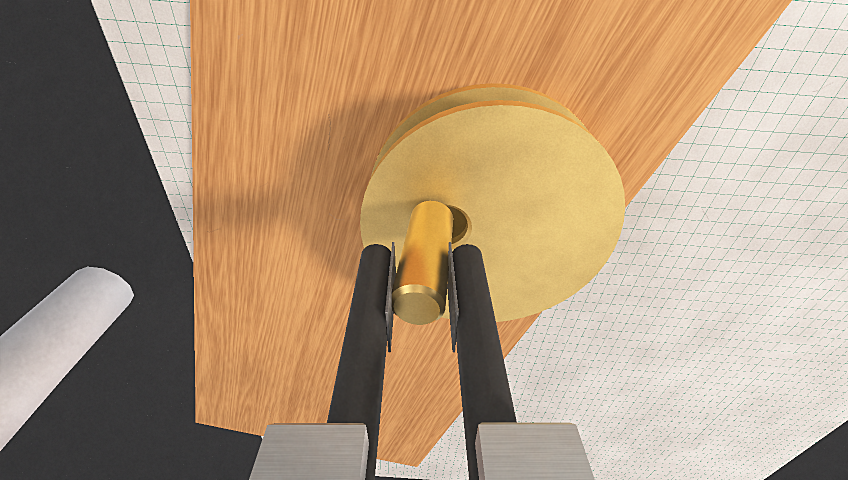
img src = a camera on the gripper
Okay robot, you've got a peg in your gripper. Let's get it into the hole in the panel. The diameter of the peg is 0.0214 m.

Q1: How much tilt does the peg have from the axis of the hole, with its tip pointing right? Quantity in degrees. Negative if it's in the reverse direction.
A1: +4

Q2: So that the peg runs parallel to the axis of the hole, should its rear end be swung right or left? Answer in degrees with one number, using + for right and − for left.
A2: +4

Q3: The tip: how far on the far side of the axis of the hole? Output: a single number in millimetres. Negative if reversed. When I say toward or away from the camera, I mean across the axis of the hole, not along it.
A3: -7.6

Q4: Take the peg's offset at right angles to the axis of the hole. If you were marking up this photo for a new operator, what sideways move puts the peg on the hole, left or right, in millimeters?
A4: Right, 6.1 mm

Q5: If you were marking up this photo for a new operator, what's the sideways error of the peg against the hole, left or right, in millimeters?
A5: Left, 6.1 mm
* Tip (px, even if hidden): (432, 216)
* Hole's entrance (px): (444, 228)
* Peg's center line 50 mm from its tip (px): (420, 284)
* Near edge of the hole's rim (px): (444, 208)
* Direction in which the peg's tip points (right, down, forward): [0.11, -0.59, 0.80]
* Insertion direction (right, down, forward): [0.04, -0.59, 0.80]
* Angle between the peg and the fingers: 7°
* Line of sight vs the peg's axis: 33°
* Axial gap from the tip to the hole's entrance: 0.8 mm
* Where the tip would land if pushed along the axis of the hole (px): (432, 216)
